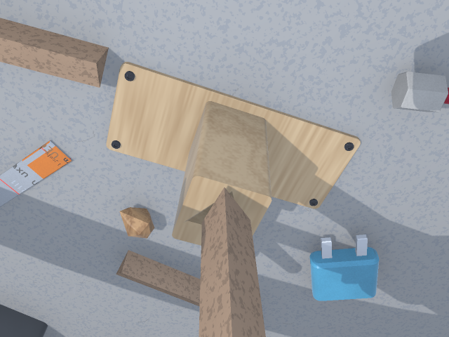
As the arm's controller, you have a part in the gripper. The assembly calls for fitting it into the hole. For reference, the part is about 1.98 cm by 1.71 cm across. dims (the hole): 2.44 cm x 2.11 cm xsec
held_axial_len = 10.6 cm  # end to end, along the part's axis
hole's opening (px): (219, 218)
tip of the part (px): (225, 210)
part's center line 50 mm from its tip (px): (231, 317)
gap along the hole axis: 3 mm
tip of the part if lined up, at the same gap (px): (219, 224)
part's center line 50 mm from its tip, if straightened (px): (218, 324)
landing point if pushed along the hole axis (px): (225, 204)
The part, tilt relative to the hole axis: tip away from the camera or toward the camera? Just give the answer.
away
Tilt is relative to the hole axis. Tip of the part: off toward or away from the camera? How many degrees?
Away, 4°
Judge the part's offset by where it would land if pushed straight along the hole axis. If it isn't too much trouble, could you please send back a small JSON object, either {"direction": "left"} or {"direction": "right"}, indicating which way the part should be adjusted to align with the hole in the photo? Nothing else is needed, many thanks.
{"direction": "left"}
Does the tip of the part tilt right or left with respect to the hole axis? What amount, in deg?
left, 4 degrees
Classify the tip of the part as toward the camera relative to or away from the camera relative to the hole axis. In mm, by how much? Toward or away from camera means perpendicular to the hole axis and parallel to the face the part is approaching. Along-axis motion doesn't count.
toward, 8 mm
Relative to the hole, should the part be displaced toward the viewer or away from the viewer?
Away from the viewer
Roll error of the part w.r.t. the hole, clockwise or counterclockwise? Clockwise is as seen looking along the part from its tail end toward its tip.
counterclockwise
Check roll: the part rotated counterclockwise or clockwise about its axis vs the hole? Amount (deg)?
counterclockwise, 21 degrees
